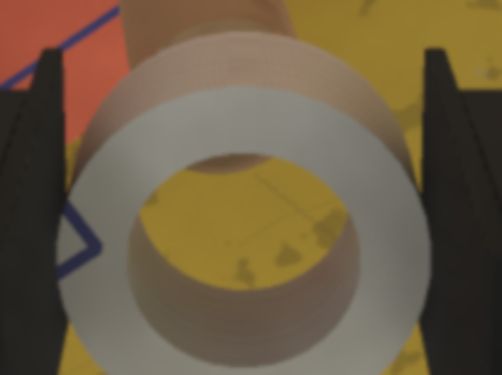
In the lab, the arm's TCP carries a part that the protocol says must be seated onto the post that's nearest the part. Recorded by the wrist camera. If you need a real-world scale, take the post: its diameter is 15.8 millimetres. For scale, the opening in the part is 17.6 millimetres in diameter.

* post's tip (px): (227, 110)
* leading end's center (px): (243, 192)
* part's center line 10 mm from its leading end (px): (243, 248)
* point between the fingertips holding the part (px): (243, 184)
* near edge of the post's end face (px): (213, 53)
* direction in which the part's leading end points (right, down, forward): [0.00, -0.23, 0.97]
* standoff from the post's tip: 10.1 mm
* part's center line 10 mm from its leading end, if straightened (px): (262, 266)
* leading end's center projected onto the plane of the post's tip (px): (227, 126)

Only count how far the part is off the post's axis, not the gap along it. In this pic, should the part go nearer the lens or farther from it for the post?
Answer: Nearer

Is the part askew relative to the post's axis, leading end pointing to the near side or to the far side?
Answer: far side

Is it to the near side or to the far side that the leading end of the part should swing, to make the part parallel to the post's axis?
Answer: near side

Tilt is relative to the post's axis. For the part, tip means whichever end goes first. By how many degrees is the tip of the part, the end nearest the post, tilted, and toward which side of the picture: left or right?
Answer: 6° to the right

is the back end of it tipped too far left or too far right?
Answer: left
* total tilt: 12 degrees
